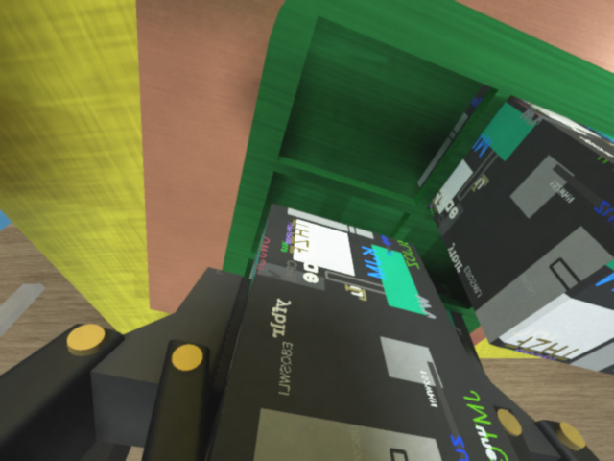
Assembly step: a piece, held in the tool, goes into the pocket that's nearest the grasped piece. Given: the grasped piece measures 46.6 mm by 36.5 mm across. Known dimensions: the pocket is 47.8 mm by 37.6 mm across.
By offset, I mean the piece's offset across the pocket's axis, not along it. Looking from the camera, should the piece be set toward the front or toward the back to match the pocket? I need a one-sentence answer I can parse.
It should be set toward the front.
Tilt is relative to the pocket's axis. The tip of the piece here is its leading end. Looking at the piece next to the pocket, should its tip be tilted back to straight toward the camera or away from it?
Its tip should be tilted back toward the camera.
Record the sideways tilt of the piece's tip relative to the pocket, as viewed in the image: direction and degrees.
Left, 2°
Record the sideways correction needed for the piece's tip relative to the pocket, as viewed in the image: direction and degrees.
Right, 2°
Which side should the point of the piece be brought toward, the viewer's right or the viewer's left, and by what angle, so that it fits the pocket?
The viewer's right, 2°
